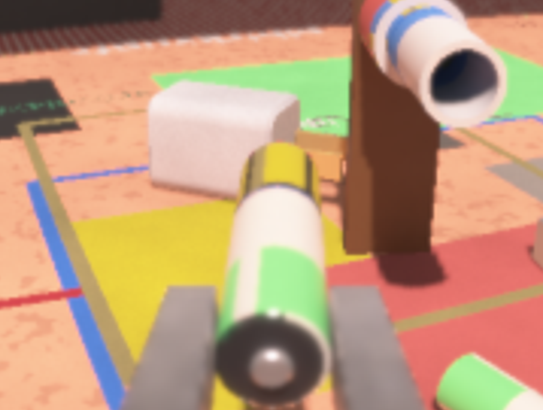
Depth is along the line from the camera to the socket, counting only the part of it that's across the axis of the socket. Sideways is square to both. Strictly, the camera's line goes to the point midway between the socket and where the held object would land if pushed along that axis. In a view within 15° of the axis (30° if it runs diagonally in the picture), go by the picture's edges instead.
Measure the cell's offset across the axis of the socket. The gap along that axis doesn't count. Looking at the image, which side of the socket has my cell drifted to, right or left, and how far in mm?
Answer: Left, 30 mm
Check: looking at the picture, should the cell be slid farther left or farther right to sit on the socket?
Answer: Farther right
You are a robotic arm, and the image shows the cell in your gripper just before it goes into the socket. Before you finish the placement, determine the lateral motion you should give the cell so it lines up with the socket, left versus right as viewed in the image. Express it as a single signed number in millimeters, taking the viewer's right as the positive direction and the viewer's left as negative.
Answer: +30 mm
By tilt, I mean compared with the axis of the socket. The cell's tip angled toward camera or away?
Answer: away
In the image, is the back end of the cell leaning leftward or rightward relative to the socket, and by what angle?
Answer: Leftward, 4°
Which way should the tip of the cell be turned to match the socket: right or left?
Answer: Left
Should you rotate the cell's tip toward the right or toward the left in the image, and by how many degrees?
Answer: Toward the left, 4°
